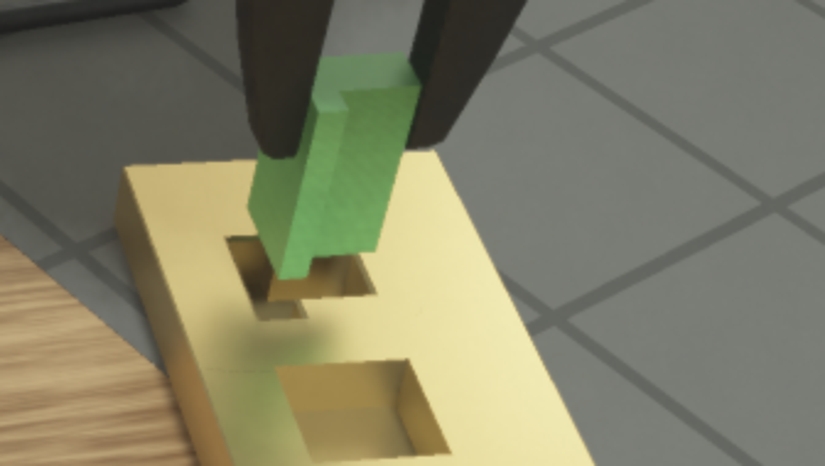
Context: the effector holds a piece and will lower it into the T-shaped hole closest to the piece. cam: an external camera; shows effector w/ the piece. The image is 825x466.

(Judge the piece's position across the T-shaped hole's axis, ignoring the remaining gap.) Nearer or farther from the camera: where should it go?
farther
